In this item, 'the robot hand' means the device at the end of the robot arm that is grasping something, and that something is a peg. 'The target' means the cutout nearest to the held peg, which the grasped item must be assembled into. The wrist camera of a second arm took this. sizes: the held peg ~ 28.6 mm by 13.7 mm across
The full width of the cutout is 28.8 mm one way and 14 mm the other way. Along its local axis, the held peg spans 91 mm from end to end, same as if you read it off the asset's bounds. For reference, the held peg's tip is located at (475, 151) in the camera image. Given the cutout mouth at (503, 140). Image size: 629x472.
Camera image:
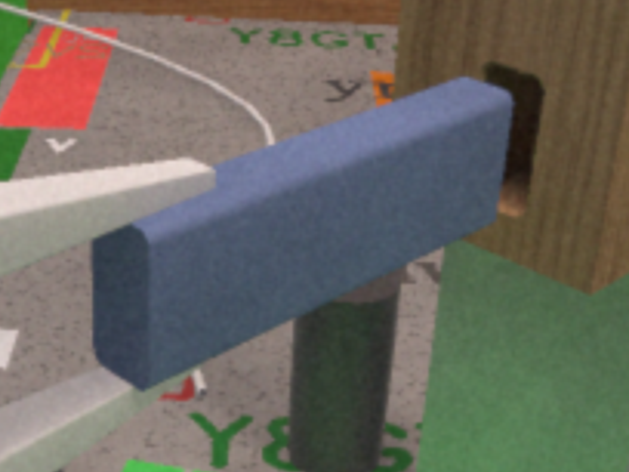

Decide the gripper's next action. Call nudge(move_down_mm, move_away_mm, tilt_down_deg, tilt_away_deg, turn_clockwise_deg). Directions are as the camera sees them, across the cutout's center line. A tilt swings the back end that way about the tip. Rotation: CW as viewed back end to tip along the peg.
nudge(-0.1, 0.1, 0, 0, 0)
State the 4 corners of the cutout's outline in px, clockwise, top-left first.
(484, 62), (542, 81), (522, 215), (466, 193)
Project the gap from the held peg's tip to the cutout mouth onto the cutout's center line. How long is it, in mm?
9 mm
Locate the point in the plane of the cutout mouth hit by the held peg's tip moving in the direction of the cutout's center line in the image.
(503, 140)
